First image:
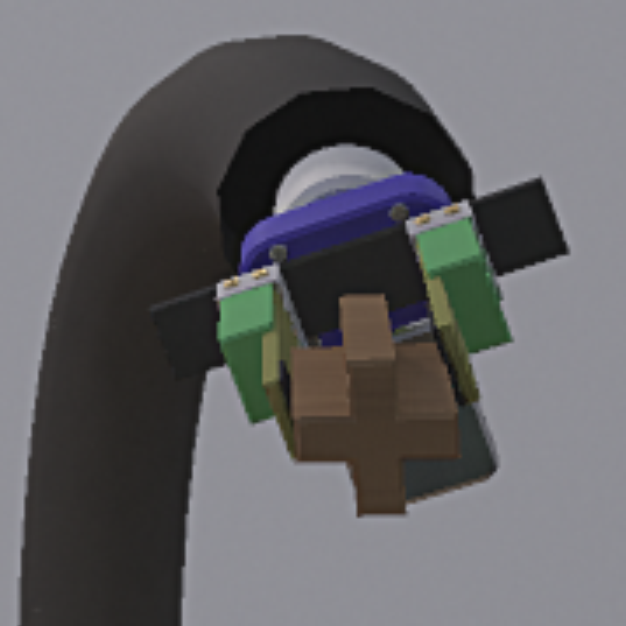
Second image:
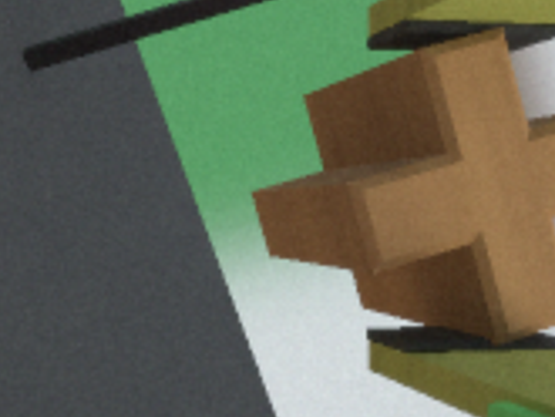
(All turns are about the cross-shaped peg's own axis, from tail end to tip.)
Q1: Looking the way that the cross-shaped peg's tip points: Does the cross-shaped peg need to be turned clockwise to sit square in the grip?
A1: yes

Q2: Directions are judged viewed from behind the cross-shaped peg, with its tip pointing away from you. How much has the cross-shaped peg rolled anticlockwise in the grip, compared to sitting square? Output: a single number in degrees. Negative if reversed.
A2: 16

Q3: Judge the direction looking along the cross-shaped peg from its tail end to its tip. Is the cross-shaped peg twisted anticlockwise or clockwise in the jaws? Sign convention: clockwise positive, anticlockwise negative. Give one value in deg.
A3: -16

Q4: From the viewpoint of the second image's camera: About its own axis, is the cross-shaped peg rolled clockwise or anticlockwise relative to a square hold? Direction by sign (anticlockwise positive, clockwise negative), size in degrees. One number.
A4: 16
